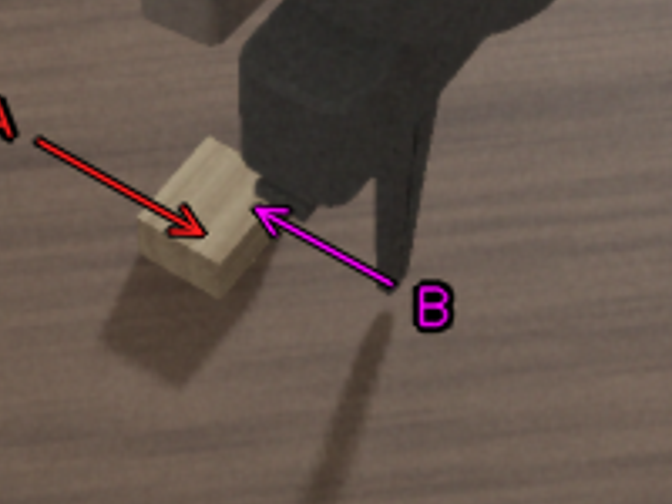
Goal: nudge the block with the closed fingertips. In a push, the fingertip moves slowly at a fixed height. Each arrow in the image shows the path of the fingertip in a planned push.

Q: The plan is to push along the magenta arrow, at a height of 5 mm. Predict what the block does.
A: It slides, and turns counterclockwise by about 10° (seen from above).
